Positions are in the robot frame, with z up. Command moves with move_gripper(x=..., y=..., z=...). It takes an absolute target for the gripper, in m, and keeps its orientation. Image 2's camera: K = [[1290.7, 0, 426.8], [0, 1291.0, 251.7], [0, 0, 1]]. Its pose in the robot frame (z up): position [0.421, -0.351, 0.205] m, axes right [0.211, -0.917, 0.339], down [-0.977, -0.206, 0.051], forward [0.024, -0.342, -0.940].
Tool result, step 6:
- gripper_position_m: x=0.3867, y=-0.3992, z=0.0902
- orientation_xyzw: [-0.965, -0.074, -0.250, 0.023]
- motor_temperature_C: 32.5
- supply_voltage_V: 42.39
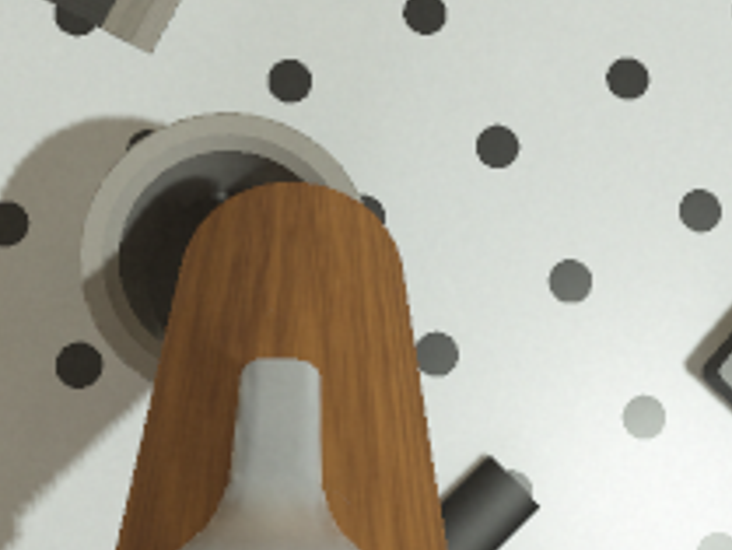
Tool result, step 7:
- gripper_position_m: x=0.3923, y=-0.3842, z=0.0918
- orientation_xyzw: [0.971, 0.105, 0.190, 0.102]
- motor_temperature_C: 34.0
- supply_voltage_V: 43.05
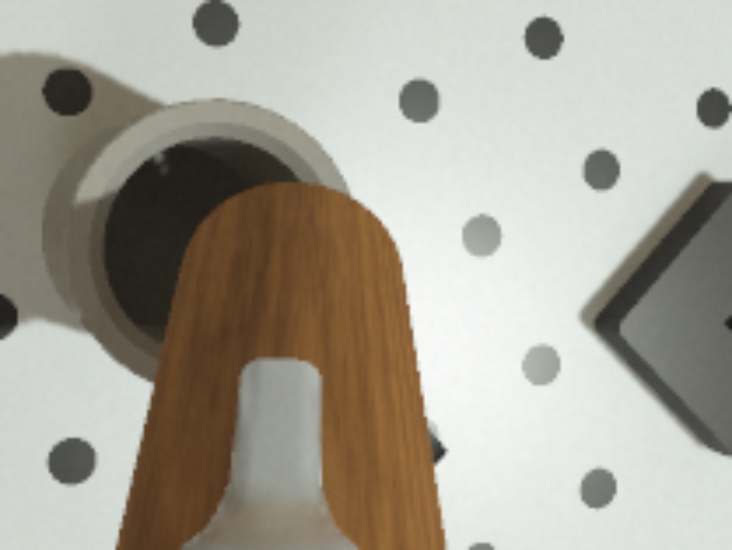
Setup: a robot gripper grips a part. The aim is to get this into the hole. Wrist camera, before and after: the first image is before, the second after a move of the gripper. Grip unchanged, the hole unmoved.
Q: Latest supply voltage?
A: 43.05 V
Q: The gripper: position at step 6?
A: x=0.3867, y=-0.3992, z=0.0902
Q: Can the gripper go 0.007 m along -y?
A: move_gripper(x=0.3923, y=-0.3912, z=0.0918)
